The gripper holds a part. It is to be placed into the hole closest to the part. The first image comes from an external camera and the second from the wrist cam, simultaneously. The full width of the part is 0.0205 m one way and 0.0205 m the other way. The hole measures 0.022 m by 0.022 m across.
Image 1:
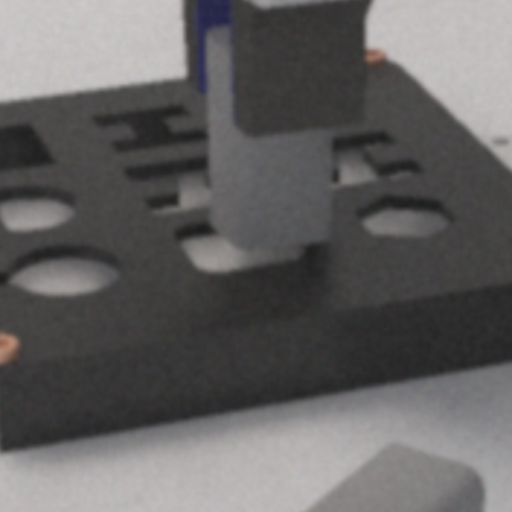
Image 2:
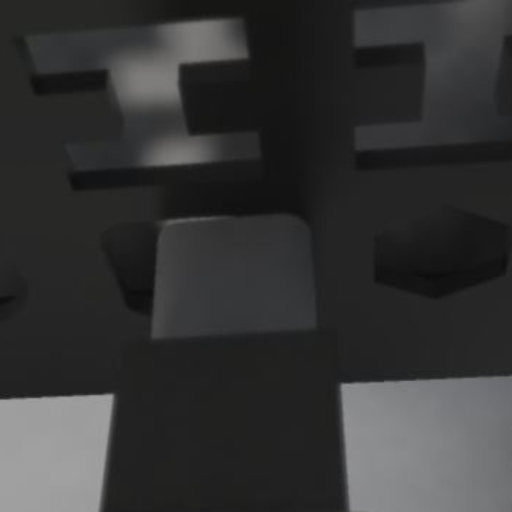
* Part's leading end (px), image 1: x=271, y=229
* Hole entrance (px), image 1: x=239, y=241
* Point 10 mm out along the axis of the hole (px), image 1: x=238, y=195
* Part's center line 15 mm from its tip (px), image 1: x=270, y=156
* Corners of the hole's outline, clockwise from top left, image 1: x=169, y=227, x=274, y=211, x=311, y=256, x=203, y=273
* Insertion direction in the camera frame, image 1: [-0.01, 0.91, 0.42]
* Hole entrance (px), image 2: x=190, y=270
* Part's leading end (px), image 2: x=239, y=269
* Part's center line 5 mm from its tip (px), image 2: x=239, y=297
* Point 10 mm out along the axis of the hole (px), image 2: x=187, y=330
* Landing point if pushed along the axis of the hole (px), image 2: x=239, y=263
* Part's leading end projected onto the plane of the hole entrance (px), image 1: x=271, y=234
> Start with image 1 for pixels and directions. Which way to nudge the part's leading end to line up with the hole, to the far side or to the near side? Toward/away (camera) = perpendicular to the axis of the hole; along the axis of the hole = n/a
Near side
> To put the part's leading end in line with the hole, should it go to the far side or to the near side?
Near side
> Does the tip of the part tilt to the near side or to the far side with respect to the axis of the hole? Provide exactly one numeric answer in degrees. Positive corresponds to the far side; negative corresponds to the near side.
-5
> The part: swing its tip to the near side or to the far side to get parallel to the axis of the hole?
Far side
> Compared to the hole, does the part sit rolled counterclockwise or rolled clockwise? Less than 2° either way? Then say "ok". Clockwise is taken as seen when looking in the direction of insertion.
ok
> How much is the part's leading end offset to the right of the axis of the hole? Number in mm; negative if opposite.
6.4
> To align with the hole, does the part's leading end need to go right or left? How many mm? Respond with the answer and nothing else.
Left, 6.4 mm
